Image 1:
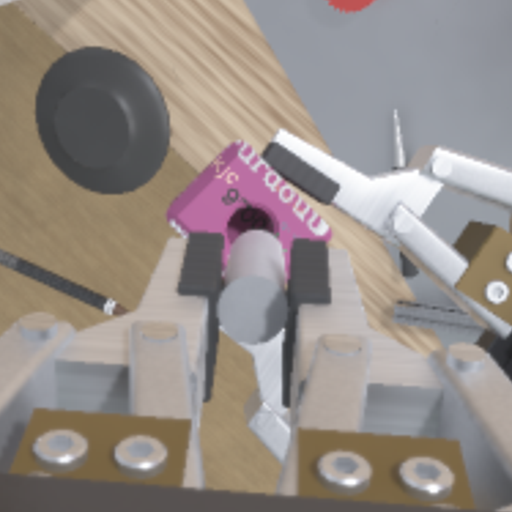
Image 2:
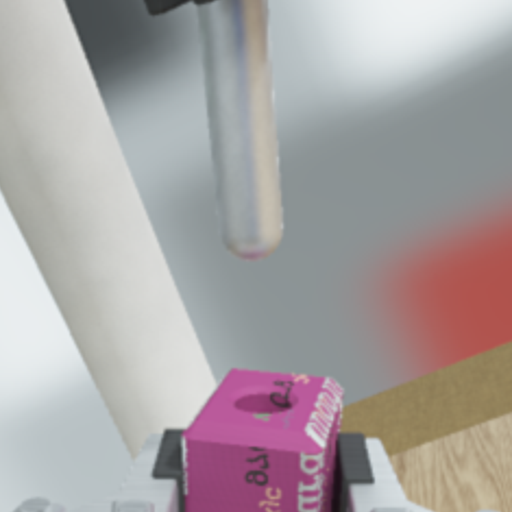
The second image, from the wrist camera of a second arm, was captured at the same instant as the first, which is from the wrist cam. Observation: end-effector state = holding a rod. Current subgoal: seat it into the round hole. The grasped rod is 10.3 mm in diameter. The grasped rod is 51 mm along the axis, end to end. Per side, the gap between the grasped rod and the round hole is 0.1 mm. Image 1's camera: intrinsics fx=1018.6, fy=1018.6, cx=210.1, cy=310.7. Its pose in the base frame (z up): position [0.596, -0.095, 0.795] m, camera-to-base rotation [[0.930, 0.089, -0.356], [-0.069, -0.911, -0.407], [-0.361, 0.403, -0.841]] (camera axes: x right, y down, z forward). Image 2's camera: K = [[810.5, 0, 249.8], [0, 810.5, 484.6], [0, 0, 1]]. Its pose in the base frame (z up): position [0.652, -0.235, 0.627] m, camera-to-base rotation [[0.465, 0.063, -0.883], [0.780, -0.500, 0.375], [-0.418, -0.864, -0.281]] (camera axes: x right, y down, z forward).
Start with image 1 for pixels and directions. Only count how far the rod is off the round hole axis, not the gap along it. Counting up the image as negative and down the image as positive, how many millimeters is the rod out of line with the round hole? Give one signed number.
+2 mm
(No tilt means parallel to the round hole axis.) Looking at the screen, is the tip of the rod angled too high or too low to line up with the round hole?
Too high
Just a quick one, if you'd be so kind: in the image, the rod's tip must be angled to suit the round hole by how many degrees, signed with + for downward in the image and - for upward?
+4°
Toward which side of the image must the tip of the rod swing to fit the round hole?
Left
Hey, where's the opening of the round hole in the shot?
[250, 230]
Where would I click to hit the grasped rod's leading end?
[256, 252]
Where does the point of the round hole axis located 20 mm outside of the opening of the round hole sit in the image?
[256, 237]
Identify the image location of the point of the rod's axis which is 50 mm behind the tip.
[252, 308]
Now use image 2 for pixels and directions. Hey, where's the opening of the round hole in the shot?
[263, 399]
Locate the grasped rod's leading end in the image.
[253, 260]
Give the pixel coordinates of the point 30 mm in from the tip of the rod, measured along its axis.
[236, 53]
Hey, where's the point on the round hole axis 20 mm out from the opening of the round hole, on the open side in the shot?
[265, 289]
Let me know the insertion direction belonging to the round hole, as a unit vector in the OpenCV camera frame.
[-0.02, 0.87, 0.49]
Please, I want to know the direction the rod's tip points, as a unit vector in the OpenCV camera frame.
[0.09, 0.88, 0.46]
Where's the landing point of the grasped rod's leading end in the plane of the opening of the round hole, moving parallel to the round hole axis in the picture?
[251, 401]
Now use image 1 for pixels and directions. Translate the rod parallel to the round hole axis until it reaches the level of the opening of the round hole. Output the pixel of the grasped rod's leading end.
[249, 242]
